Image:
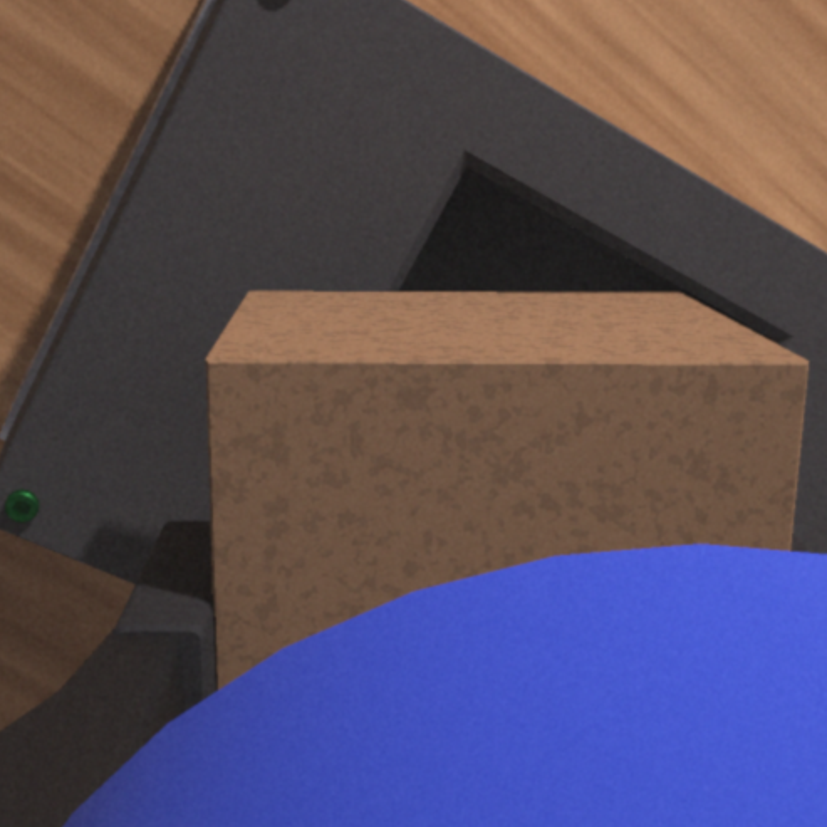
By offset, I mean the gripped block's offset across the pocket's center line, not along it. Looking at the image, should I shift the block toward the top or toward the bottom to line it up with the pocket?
Shift it toward the top of the image.

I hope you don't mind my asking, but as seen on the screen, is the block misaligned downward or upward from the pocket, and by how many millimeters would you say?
Downward, 2 mm

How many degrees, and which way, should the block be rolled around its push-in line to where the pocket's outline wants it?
28.1° clockwise.

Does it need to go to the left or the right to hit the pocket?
right

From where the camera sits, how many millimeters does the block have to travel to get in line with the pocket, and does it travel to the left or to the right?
18 mm, to the right

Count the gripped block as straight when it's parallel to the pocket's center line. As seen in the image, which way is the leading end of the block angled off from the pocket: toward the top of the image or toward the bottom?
bottom

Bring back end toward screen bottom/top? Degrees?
Toward screen bottom, 5.0°

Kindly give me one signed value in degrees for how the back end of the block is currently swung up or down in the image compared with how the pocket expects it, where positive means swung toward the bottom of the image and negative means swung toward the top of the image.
-5.0°

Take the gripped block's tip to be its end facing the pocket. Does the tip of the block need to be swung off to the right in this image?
No.
